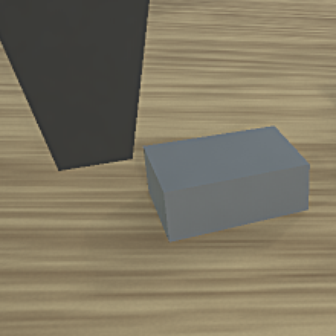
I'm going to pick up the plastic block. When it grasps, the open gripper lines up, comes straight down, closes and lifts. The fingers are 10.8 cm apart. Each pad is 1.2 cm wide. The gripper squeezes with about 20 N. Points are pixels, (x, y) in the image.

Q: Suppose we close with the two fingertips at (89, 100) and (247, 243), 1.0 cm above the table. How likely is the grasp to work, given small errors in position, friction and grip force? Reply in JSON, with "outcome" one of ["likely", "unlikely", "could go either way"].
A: {"outcome": "could go either way"}
